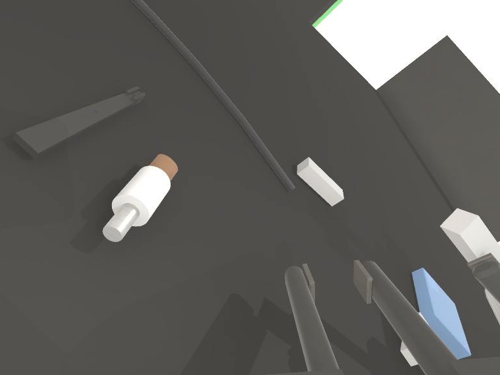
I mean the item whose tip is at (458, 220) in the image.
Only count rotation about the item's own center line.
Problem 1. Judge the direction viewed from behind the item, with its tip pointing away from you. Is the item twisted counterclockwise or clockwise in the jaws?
Clockwise
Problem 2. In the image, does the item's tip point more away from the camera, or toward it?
Toward
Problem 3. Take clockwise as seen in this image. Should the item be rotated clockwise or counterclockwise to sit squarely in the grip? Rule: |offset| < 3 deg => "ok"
Clockwise
